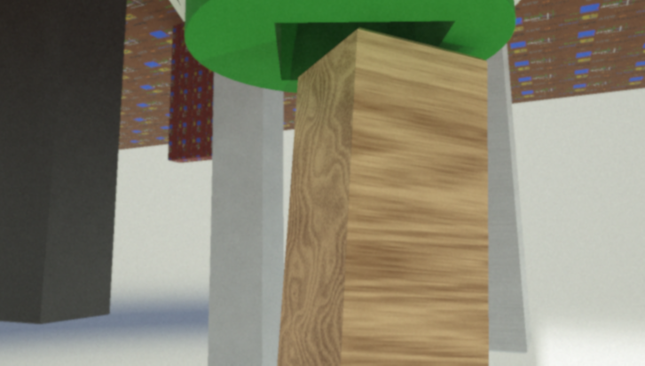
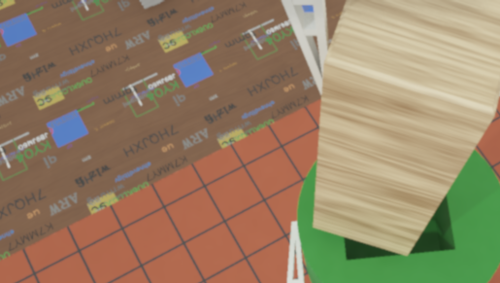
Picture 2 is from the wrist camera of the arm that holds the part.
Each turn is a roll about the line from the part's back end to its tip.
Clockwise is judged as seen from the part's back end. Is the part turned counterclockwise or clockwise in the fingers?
Clockwise
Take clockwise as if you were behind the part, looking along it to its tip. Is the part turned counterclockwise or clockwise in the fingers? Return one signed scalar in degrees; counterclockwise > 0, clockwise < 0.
-16
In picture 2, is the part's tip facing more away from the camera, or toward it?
Away
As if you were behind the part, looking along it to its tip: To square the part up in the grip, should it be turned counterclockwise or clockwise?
Counterclockwise
